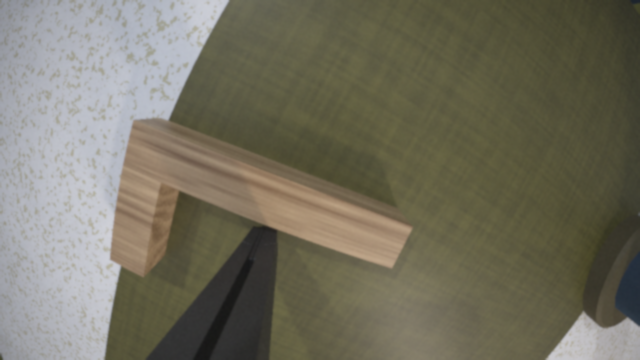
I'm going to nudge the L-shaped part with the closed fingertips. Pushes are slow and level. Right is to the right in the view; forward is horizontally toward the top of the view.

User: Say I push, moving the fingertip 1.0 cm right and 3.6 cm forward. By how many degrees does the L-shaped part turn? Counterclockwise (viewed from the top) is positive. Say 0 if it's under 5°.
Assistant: 27

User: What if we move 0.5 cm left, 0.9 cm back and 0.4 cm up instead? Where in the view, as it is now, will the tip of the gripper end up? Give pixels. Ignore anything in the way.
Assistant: [254, 262]

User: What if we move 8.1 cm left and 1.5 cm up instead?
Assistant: [97, 243]

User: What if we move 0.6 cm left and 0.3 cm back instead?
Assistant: [253, 244]
